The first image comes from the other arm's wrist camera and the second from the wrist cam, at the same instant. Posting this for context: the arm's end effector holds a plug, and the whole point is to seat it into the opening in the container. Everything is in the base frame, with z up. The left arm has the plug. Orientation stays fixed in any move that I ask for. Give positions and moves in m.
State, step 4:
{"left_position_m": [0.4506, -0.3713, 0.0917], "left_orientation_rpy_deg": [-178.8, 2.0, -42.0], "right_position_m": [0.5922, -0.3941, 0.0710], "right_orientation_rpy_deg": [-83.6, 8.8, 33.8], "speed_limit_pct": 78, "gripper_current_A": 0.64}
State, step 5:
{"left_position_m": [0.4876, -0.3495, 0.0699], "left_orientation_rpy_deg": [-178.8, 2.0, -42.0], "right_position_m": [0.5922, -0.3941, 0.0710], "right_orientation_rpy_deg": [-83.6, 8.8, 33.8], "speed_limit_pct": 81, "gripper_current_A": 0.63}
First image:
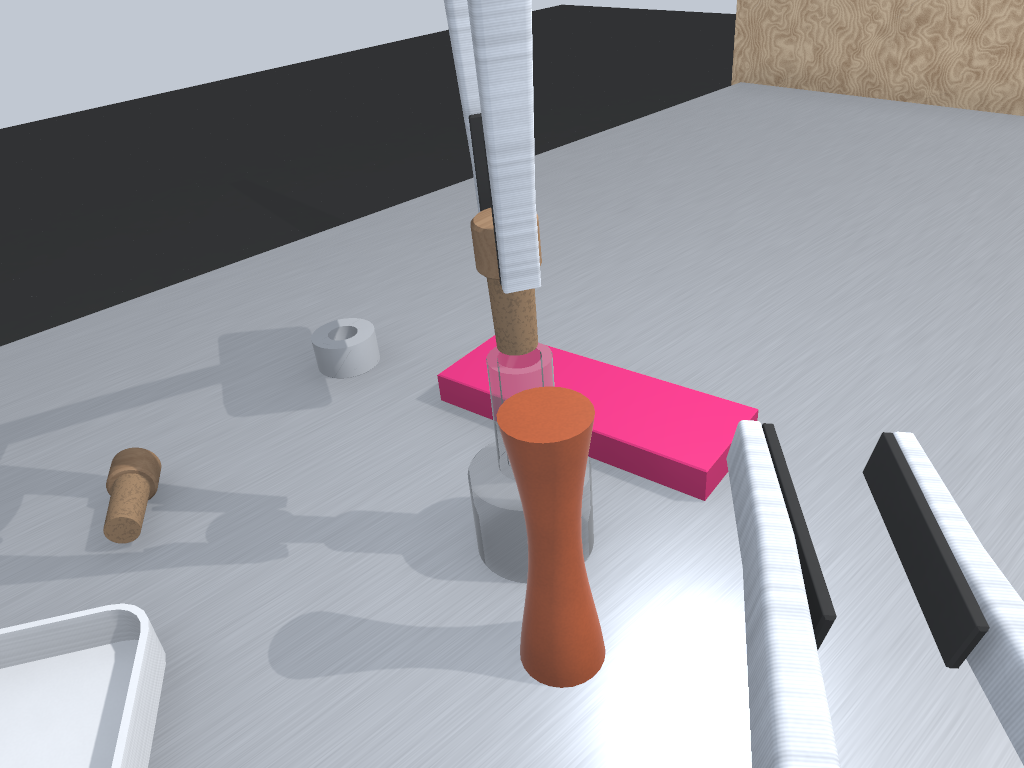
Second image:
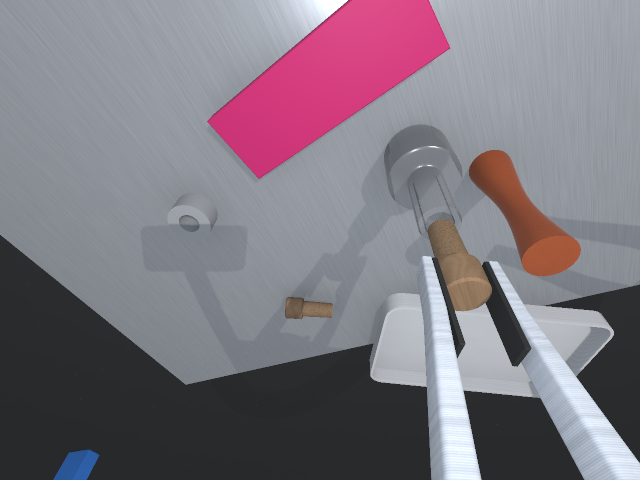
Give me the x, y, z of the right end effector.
[0.5922, -0.3941, 0.0710]

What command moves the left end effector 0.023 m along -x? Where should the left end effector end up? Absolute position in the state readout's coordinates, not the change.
[0.4646, -0.3495, 0.0699]

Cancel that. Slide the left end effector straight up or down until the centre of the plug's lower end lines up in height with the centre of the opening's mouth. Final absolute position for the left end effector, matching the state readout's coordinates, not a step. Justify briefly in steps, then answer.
Now at [0.4876, -0.3495, 0.0699]
Move by [0.0000, 0.0000, -0.0046]
x: 0.4876 + 0.0000 = 0.4876
y: -0.3495 + 0.0000 = -0.3495
z: 0.0699 - 0.0046 = 0.0653
=> [0.4876, -0.3495, 0.0653]
